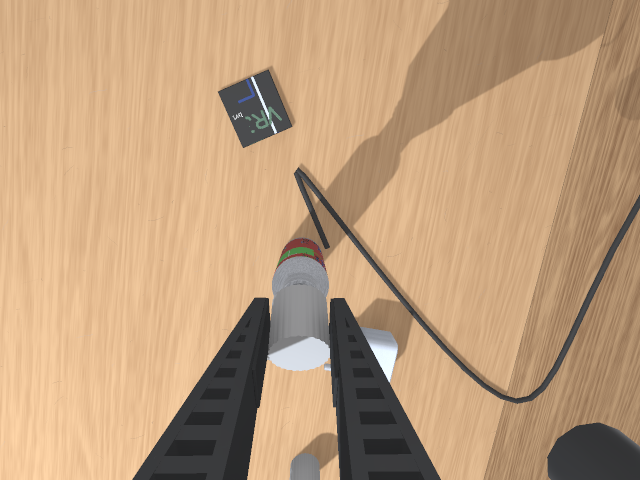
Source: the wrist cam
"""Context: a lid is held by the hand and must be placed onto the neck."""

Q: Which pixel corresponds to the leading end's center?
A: (299, 303)
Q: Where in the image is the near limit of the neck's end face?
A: (300, 279)
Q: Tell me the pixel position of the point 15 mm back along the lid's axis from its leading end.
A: (299, 334)
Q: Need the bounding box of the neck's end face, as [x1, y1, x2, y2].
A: [279, 279, 319, 317]
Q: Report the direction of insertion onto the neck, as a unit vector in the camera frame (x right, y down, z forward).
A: [-0.04, -0.16, 0.99]
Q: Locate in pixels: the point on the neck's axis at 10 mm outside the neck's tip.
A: (299, 307)
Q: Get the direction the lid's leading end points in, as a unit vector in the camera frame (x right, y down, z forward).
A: [-0.05, -0.63, 0.78]
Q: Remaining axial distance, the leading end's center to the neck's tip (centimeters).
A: 0.68 cm
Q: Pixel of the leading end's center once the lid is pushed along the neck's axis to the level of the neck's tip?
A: (299, 297)
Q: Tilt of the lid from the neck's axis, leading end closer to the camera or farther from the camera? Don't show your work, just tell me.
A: closer
